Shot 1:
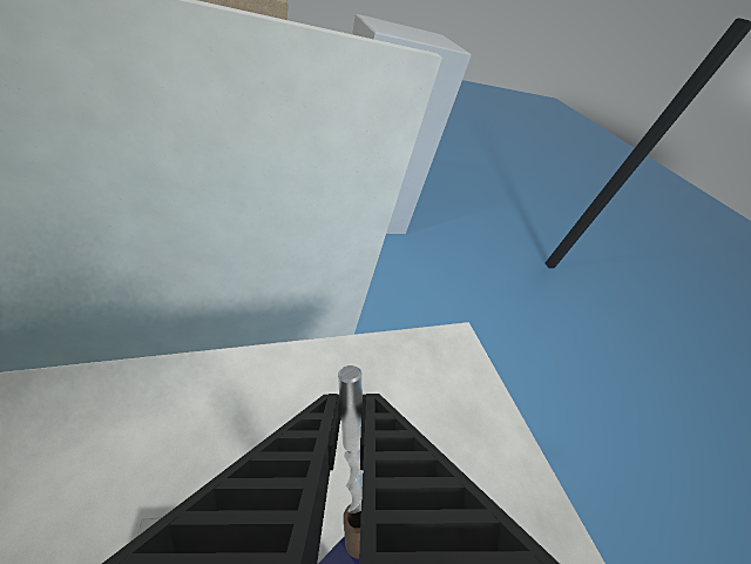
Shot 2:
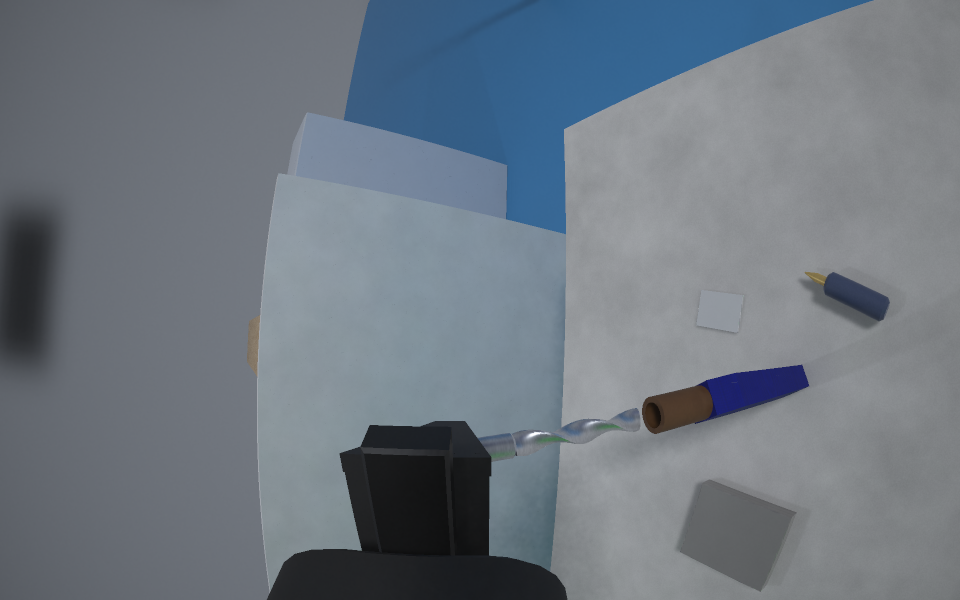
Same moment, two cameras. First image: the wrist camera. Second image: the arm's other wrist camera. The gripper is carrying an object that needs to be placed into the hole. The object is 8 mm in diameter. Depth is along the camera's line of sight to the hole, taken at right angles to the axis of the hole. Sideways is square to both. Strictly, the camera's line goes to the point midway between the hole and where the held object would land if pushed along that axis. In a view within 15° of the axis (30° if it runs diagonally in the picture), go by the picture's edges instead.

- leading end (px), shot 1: (356, 508)
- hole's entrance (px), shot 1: (357, 516)
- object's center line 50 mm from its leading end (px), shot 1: (352, 435)
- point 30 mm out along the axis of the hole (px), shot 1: (355, 477)
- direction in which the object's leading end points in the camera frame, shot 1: [0.00, 0.87, 0.49]
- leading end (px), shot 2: (637, 419)
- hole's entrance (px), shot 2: (652, 415)
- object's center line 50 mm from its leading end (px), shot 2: (497, 447)
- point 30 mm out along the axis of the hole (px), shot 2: (576, 432)
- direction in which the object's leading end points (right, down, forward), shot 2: [0.96, -0.07, 0.25]
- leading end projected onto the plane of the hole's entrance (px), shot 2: (651, 415)
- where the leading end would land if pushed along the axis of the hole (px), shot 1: (356, 515)
